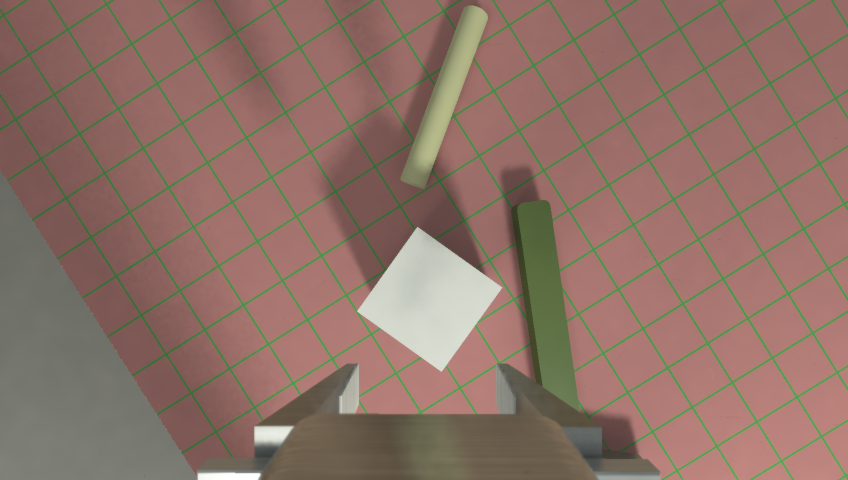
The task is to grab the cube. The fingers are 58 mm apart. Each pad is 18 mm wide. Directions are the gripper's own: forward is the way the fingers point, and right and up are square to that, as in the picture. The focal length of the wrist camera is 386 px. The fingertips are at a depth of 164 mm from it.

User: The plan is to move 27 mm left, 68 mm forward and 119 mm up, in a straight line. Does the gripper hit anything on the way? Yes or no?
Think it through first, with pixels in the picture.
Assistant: Path of the gripper's tip: (427, 383) to (382, 140)
Height above the table: 104 mm to 37 mm
Nothing is in the way.
Answer: No

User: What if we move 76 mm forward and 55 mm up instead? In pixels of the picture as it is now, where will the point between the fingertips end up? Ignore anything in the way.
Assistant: (427, 247)

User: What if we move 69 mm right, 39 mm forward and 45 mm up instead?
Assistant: (559, 269)

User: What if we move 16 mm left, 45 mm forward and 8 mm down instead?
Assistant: (398, 365)

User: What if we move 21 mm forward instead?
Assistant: (427, 366)

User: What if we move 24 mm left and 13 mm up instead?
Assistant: (371, 353)

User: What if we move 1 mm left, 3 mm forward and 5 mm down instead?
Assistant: (425, 391)

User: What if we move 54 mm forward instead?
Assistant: (427, 346)
